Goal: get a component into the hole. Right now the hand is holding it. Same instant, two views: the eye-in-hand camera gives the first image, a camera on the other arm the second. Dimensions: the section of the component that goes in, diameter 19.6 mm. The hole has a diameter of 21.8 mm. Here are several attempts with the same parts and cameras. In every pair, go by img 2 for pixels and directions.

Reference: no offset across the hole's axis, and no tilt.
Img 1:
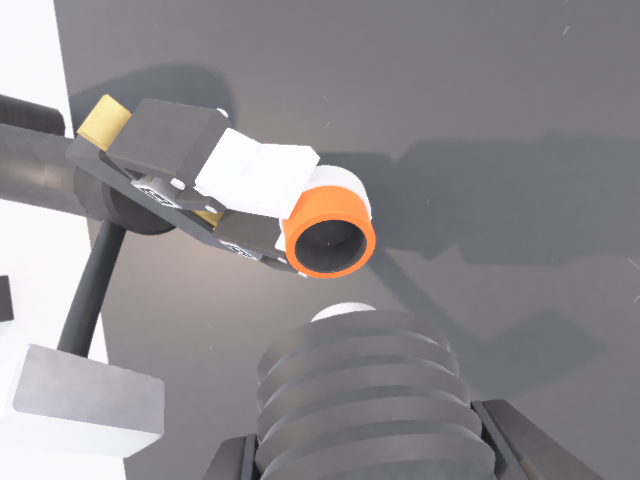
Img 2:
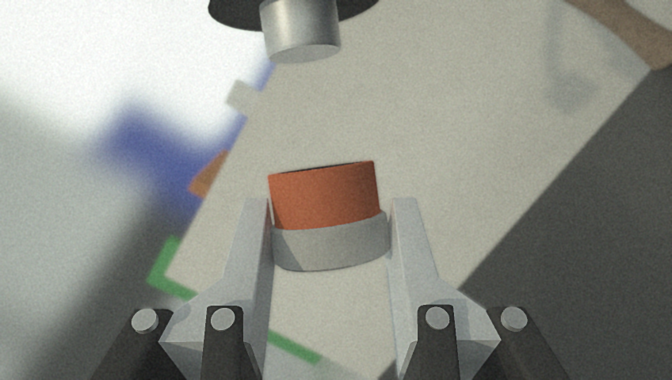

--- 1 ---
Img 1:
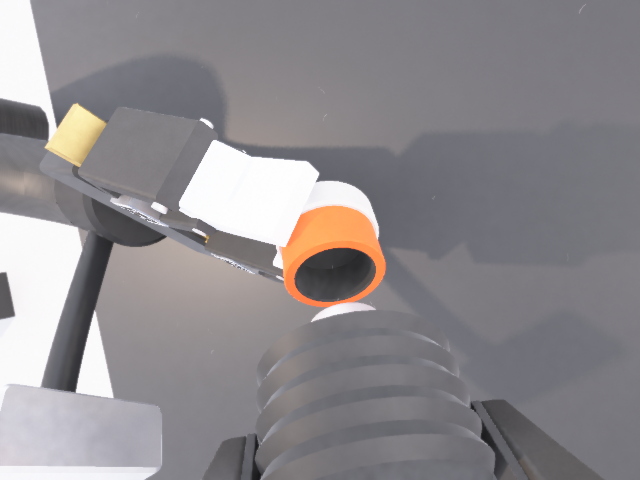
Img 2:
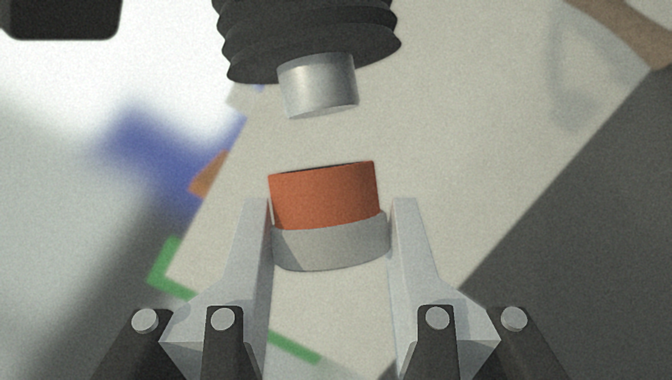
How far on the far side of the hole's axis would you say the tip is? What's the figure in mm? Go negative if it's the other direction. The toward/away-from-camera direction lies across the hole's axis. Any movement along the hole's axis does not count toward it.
-1.5

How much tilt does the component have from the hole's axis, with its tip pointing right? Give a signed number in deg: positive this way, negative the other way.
3

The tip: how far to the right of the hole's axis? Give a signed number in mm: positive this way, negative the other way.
2.8

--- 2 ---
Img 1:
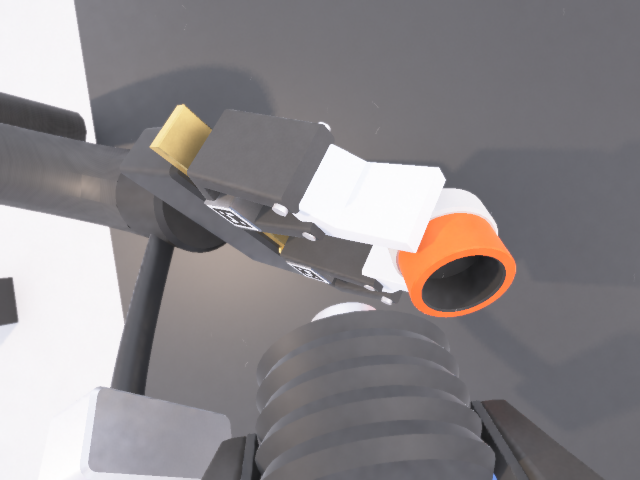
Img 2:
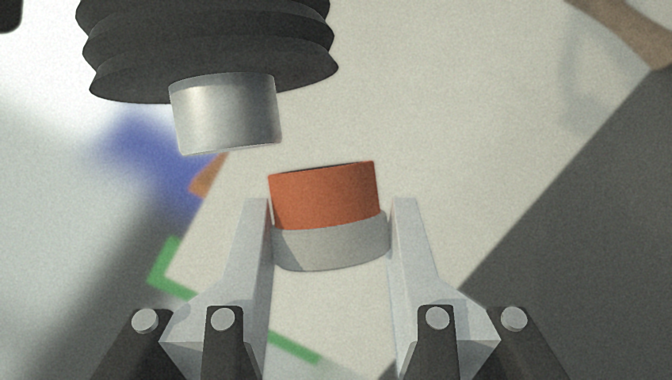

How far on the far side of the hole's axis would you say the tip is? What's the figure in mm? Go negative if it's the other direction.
-27.5

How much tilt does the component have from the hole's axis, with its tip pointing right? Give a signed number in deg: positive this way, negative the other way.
0

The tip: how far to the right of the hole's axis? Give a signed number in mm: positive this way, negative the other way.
-18.6

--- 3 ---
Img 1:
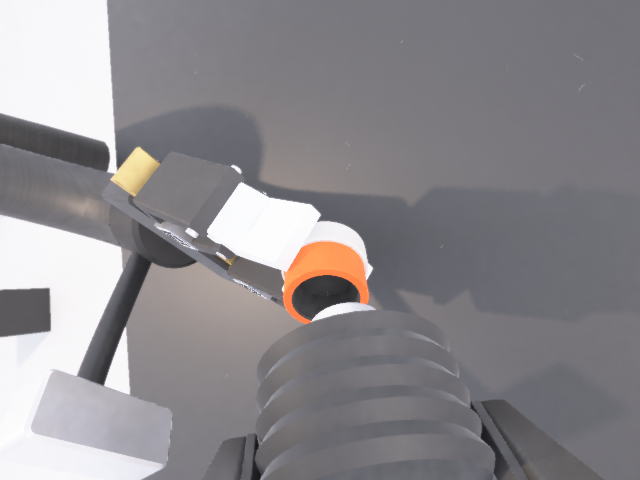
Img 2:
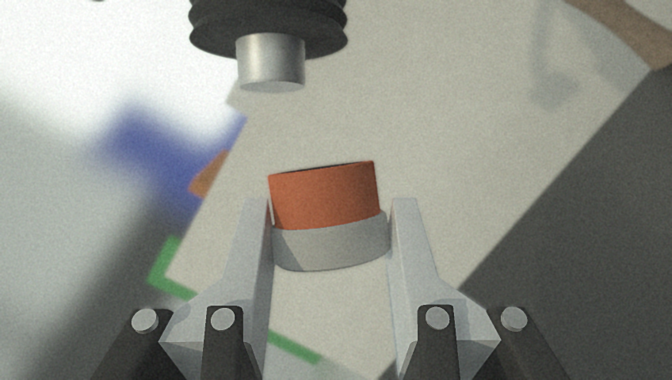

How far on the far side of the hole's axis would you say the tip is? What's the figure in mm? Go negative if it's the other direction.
13.6

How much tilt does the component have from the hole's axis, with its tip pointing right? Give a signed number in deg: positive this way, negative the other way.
-6

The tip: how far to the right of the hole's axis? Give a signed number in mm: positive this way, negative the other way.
-10.0

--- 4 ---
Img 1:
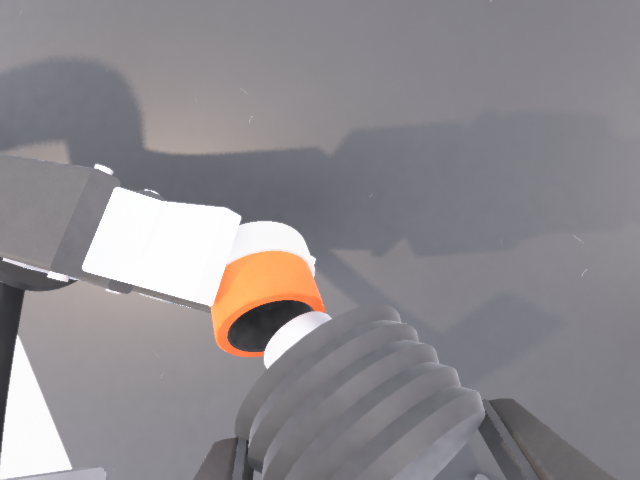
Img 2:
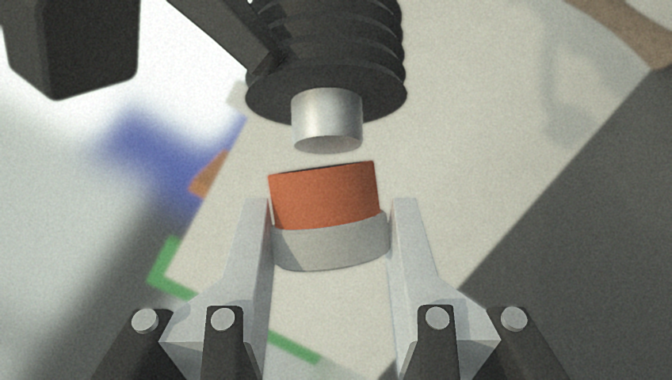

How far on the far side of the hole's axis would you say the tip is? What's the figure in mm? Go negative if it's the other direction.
4.3

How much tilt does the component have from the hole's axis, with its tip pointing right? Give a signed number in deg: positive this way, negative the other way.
-6

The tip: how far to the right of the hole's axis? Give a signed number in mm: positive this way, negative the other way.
2.7
